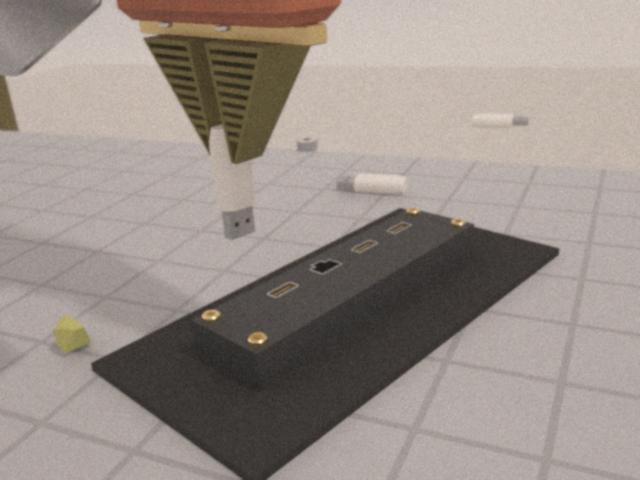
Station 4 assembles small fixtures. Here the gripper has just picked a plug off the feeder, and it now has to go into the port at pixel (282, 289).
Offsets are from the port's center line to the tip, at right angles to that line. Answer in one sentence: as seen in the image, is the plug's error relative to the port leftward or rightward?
Its error is leftward.
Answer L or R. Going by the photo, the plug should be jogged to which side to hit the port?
R
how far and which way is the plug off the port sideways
14.5 mm left
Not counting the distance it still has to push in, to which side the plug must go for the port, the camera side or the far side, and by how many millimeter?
To the camera side, 2.0 mm.
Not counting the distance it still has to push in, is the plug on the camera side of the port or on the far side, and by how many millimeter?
On the far side, 2.0 mm.
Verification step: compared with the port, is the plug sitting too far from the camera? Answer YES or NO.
YES
